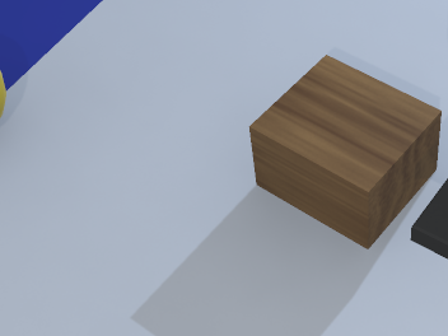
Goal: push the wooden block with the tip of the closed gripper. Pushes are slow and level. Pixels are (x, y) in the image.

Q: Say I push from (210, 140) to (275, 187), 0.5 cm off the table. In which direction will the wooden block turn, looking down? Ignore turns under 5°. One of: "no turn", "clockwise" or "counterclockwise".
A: counterclockwise
